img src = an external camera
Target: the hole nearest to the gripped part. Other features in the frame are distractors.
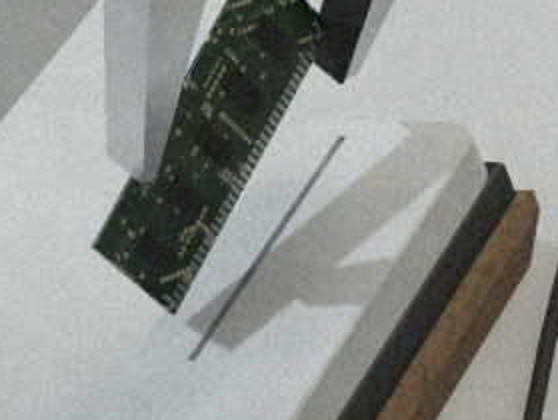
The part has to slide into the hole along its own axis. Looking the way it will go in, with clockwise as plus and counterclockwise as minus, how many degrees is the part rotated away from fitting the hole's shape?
+13°
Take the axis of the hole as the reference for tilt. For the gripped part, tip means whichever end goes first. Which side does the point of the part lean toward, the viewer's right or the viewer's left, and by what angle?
The viewer's right, 14°
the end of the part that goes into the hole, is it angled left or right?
right
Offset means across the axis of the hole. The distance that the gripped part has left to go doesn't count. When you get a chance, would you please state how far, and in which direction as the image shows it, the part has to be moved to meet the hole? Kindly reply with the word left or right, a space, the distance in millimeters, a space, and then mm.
left 3.7 mm
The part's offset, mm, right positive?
3.7 mm
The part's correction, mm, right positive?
-3.7 mm
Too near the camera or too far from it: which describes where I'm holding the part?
Too far from it.
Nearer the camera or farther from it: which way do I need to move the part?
Nearer the camera.
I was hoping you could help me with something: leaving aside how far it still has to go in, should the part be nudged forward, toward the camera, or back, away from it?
forward
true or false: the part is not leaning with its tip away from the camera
false
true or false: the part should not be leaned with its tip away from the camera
true
